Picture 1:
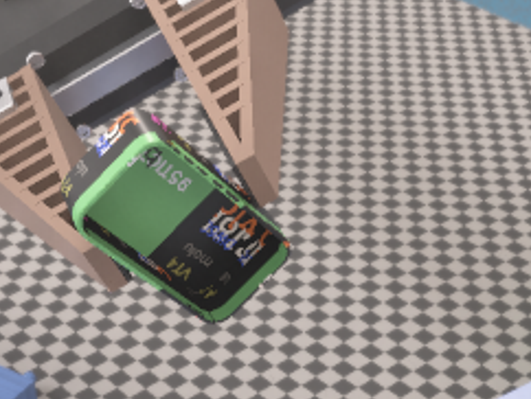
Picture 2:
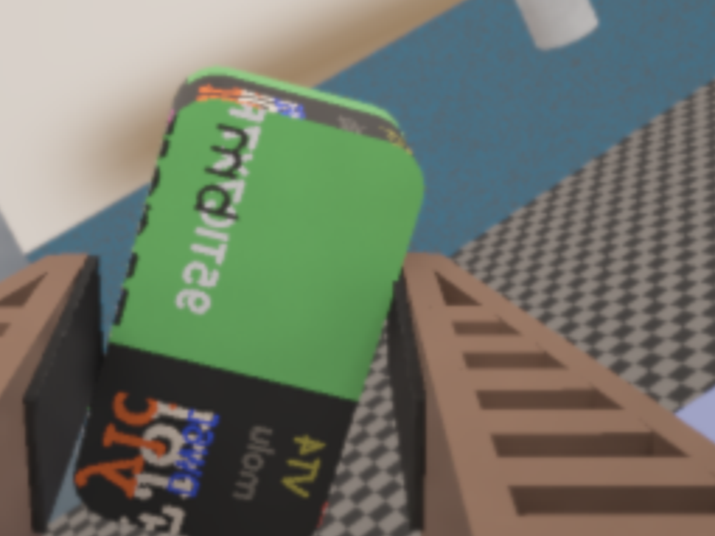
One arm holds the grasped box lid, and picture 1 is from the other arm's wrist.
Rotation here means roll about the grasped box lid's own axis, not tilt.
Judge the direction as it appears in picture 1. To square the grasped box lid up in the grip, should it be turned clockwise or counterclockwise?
Clockwise
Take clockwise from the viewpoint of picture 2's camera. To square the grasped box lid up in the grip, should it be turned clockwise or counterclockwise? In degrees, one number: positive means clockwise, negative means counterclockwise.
-16
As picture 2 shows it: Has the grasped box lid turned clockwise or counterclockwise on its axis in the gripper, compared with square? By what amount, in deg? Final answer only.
Clockwise, 16°
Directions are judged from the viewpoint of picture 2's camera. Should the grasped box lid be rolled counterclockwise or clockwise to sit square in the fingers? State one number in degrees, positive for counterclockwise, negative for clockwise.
+16
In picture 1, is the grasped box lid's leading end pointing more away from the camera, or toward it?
Toward
